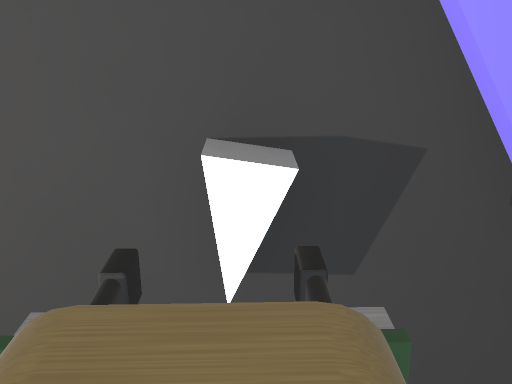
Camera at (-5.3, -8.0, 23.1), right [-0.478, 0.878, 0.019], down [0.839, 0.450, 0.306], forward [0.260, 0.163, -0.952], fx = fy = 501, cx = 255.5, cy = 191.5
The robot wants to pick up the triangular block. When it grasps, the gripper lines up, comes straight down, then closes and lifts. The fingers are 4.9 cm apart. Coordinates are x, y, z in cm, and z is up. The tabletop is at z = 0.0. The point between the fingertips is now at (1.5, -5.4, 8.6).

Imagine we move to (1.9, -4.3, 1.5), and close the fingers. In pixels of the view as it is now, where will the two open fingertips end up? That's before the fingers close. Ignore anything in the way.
(189, 217) and (295, 215)

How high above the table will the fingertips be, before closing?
1.5 cm

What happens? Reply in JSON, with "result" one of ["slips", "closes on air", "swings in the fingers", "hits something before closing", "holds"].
{"result": "holds"}

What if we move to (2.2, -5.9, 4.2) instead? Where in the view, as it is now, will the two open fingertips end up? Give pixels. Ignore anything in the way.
(143, 229) and (264, 227)

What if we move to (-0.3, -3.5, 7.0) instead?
(220, 230) and (362, 228)

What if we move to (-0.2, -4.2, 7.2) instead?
(201, 227) and (344, 225)

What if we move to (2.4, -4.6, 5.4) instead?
(165, 260) and (292, 258)
